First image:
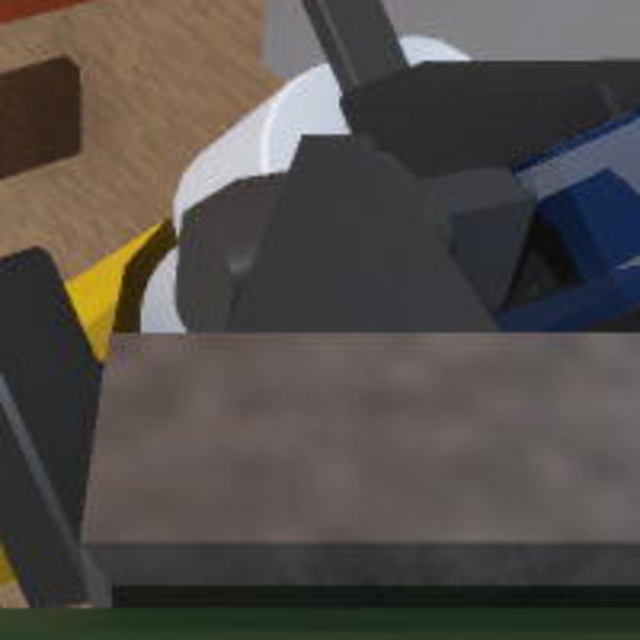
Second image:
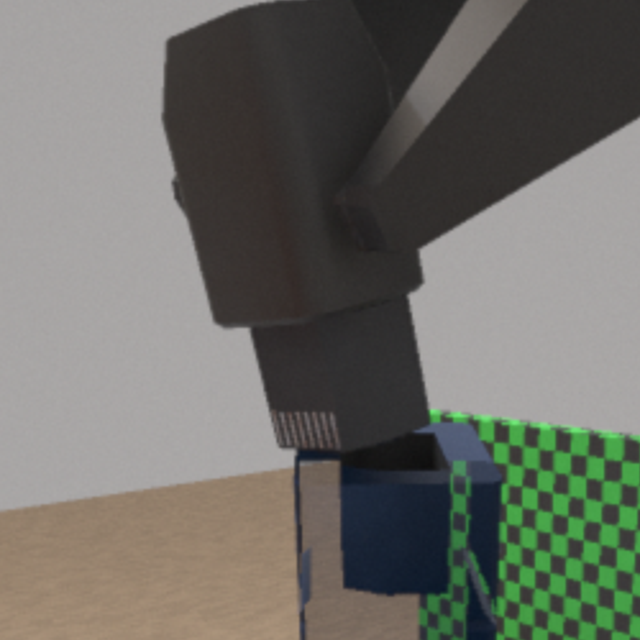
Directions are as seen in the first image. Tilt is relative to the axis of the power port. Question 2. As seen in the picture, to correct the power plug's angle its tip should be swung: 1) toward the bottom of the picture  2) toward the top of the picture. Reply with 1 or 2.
2

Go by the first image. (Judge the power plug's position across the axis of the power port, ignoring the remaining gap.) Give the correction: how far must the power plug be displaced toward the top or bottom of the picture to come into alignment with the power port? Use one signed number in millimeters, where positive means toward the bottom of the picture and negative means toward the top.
+4.5 mm

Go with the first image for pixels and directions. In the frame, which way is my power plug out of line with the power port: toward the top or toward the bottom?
top

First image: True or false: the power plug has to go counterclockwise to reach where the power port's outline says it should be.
False.

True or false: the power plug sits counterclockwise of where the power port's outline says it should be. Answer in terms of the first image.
True.

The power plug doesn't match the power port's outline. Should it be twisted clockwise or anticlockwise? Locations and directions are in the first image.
clockwise
